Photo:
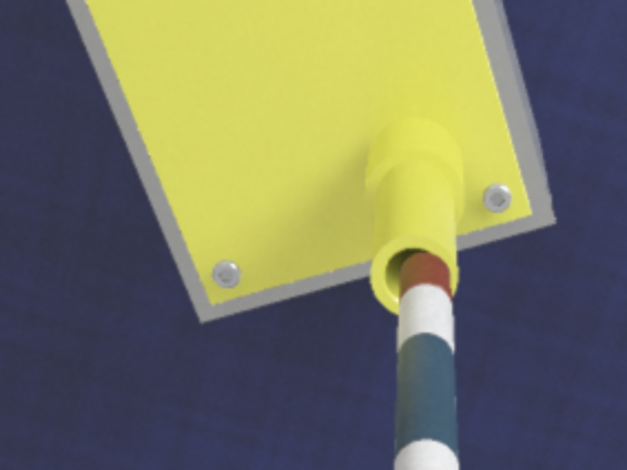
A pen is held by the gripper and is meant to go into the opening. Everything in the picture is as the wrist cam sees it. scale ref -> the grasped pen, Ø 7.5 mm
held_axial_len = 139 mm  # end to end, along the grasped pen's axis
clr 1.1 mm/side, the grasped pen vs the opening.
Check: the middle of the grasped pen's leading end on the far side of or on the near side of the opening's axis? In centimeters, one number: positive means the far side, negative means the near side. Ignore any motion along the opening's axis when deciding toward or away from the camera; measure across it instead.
-0.94
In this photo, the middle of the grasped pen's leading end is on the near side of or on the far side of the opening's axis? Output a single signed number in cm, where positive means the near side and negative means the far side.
0.94
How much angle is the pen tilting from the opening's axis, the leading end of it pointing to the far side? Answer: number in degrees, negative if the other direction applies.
1
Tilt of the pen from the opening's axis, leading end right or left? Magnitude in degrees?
0 degrees
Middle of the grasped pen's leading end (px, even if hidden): (425, 274)
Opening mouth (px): (414, 277)
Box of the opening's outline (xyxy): [384, 248, 443, 304]
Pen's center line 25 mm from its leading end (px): (425, 341)
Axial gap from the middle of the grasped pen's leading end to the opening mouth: 2.28 cm
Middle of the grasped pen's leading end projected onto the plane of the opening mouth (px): (425, 221)
